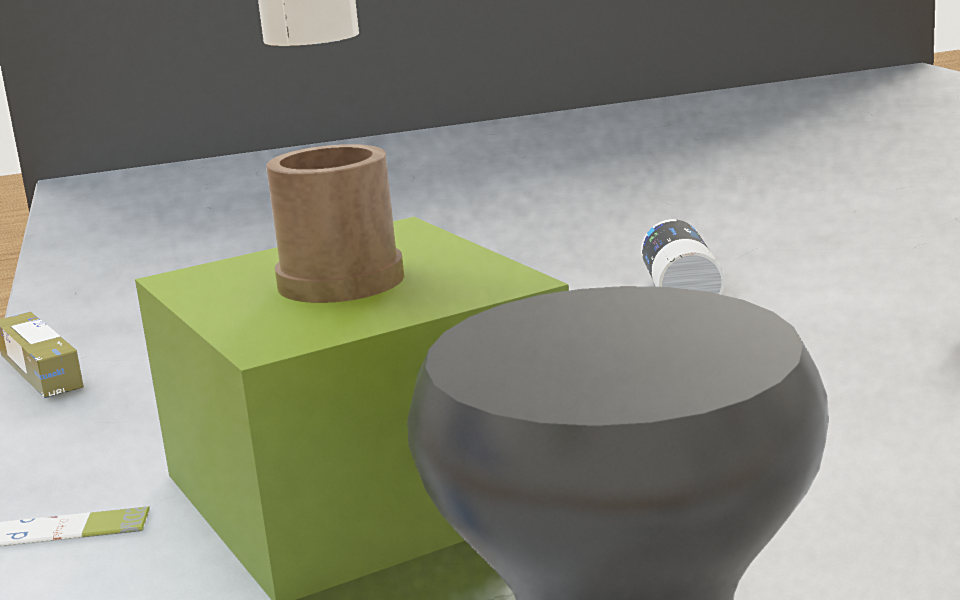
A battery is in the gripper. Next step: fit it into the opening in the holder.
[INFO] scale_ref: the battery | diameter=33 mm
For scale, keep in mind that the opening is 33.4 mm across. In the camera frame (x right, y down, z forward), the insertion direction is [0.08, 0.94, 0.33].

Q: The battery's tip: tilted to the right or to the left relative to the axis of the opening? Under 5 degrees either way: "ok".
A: ok
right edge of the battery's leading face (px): (358, 33)
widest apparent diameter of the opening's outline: 94 px
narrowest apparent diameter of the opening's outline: 20 px
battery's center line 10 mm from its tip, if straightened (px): (308, 9)
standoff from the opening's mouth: 43 mm
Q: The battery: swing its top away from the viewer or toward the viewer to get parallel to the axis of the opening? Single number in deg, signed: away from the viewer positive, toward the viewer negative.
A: 0
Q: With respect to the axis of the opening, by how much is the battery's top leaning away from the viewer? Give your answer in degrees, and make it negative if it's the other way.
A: 0
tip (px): (311, 38)
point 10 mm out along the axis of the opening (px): (322, 130)
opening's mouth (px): (326, 158)
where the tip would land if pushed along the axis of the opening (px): (326, 158)
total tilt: 0 degrees
